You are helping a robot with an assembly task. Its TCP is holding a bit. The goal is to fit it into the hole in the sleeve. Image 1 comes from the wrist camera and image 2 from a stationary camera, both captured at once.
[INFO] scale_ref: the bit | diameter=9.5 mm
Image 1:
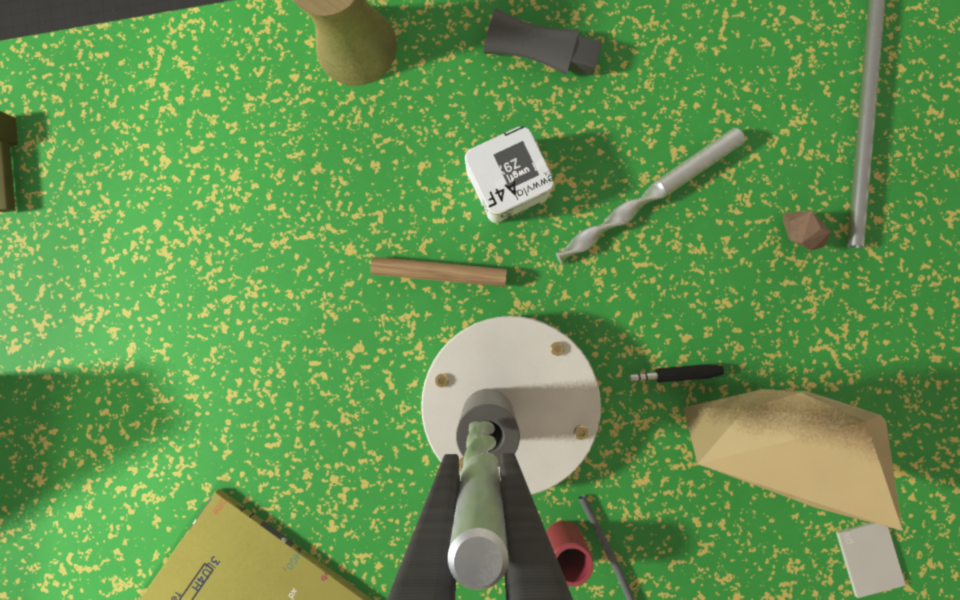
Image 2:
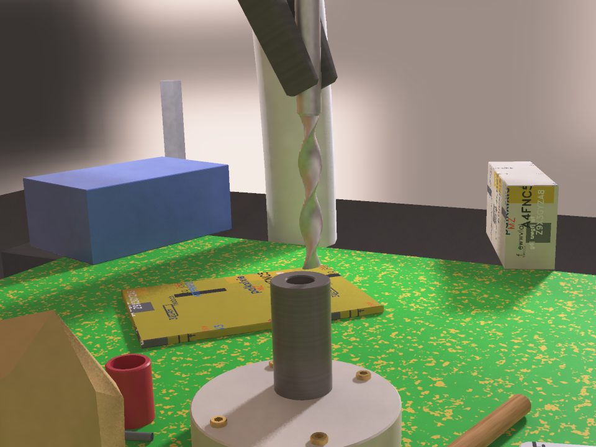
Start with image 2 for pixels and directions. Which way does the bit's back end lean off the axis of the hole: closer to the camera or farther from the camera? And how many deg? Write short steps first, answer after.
If it were straight, the bit would be seen about 73° from end-on
It's seen about 73° from end-on
Its back end leans 73 - 73 = 0°
Answer: 0°

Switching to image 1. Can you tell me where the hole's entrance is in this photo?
(487, 436)

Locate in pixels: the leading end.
(481, 428)

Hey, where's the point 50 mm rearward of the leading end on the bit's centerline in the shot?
(480, 462)

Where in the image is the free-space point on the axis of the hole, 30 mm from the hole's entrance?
(487, 456)

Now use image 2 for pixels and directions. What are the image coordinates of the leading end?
(311, 266)

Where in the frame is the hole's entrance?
(300, 279)

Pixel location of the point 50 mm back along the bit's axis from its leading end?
(309, 142)

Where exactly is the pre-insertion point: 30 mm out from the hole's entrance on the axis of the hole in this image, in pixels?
(298, 206)

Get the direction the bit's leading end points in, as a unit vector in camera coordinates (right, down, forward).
[0.02, 0.97, 0.24]

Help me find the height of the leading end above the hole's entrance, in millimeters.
5.4 mm

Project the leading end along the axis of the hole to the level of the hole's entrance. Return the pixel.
(312, 279)

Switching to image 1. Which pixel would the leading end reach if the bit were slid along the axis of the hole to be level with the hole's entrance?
(481, 425)

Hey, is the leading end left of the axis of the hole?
yes
